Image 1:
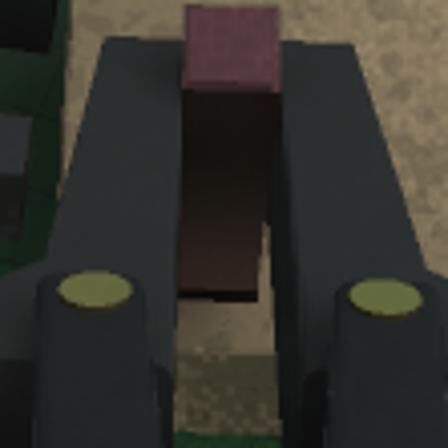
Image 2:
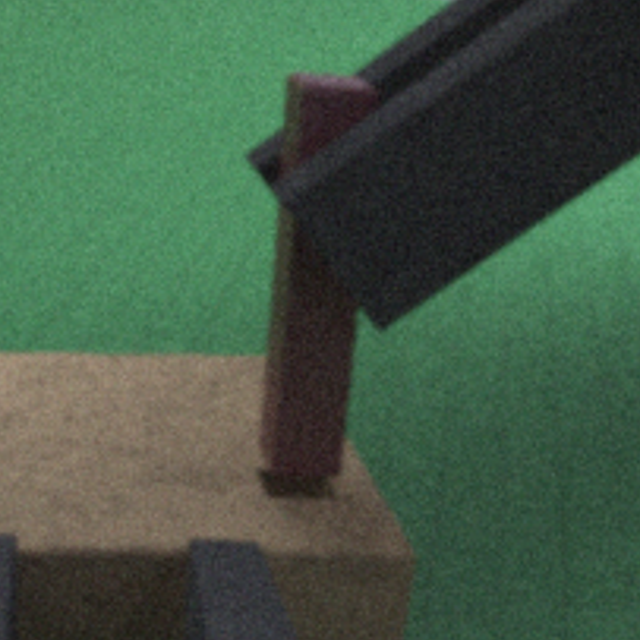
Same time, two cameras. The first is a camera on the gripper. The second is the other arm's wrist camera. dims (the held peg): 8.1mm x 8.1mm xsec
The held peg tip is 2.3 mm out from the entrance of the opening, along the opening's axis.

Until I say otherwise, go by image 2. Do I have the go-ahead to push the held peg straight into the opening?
Yes. It's lined up and straight, so push it straight in.
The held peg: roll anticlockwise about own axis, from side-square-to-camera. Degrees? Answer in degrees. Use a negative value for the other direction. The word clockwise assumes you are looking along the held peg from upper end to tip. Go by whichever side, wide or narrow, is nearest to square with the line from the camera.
14
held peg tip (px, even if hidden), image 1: (218, 255)
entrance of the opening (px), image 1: (217, 264)
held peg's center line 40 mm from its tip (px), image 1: (230, 71)
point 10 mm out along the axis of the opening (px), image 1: (219, 226)
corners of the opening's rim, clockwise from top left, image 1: (178, 227), (258, 229), (257, 302), (177, 300)
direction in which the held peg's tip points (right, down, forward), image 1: [0.06, 0.37, 0.93]
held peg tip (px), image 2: (298, 465)
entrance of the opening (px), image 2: (296, 483)
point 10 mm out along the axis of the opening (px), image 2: (304, 403)
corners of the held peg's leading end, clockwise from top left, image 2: (263, 452), (321, 453), (334, 477), (274, 476)
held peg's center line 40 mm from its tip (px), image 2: (328, 121)
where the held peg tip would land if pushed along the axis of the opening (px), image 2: (296, 483)
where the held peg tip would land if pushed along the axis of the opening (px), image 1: (217, 264)
